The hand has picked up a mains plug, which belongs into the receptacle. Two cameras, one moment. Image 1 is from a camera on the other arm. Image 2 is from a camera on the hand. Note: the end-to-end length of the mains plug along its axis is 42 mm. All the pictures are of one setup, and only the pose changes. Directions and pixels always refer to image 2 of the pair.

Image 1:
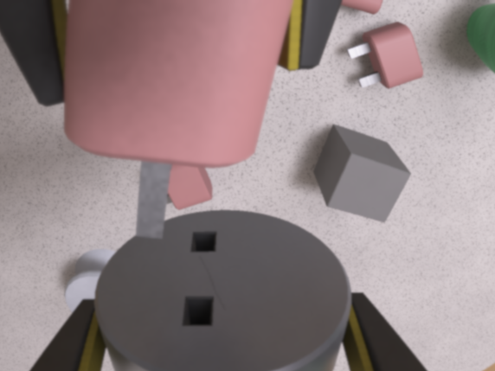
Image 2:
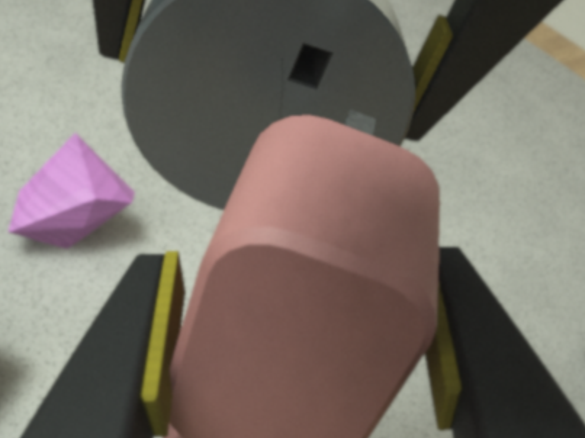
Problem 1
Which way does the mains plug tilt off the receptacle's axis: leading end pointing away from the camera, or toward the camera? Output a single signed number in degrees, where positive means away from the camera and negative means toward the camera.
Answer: 5
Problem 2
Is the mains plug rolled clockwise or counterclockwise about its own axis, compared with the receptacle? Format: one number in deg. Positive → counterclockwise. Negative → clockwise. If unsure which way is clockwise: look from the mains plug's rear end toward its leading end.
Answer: 3
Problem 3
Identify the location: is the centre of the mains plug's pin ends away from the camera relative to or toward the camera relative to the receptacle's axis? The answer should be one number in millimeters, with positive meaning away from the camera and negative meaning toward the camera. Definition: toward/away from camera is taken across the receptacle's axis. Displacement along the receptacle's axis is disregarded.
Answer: 1
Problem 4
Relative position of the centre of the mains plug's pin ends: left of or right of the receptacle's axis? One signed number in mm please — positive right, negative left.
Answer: 7

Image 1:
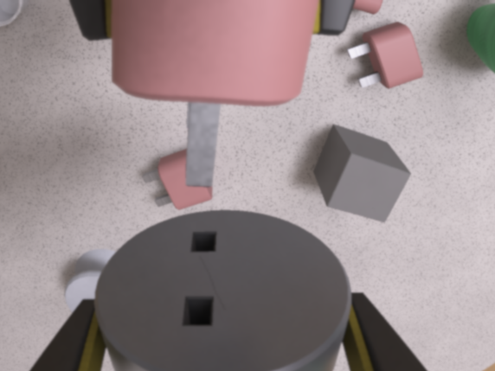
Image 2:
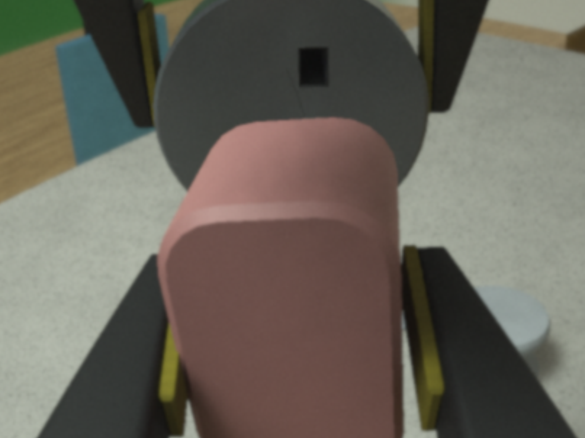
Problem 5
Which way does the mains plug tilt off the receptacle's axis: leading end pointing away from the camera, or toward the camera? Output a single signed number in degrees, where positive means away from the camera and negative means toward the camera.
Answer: 2
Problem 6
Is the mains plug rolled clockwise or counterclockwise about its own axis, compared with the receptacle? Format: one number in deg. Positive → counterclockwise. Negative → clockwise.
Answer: 5
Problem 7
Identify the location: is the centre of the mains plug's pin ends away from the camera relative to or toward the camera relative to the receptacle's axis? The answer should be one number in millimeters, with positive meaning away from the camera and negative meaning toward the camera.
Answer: 3
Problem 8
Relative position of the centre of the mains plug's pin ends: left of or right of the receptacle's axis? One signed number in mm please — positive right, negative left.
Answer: -1

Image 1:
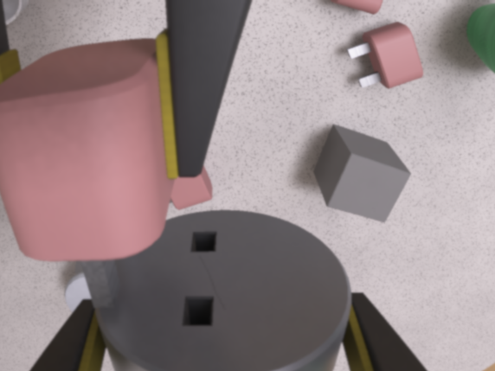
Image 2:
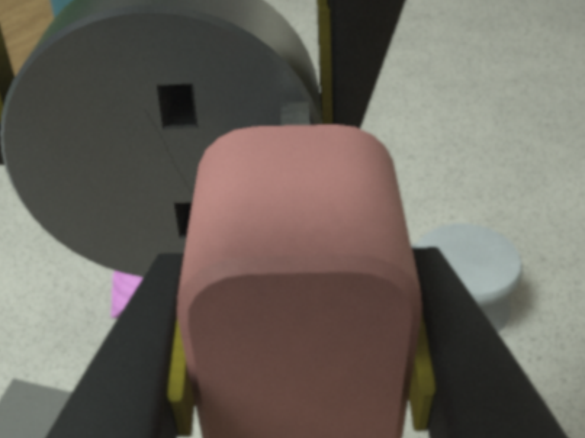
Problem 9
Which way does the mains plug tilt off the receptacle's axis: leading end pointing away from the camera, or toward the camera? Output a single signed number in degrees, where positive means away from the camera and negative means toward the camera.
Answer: 0
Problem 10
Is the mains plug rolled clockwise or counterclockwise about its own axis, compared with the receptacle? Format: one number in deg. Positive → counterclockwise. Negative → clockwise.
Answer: 0
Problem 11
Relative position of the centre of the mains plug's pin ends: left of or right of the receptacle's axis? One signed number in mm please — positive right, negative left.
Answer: 18
